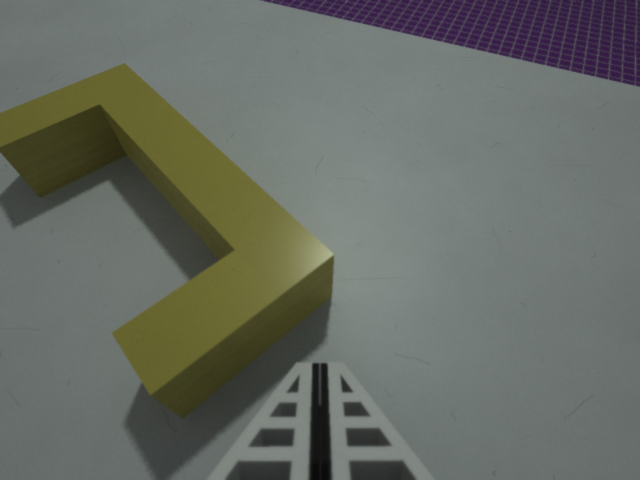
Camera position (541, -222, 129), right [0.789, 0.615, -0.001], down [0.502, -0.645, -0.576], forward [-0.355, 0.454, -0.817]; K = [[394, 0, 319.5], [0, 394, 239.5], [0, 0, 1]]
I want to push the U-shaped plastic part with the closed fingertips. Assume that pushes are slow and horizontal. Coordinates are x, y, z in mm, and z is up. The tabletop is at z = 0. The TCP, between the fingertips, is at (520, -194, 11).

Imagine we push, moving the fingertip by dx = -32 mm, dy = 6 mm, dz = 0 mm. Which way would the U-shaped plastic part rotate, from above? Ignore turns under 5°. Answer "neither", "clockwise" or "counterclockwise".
neither

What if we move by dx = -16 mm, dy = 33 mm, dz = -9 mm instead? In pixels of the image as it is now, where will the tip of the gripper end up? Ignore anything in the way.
(341, 280)

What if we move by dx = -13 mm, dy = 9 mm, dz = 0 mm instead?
(303, 322)

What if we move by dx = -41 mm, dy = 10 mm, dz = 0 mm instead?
(243, 273)

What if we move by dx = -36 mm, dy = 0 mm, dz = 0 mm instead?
(232, 302)
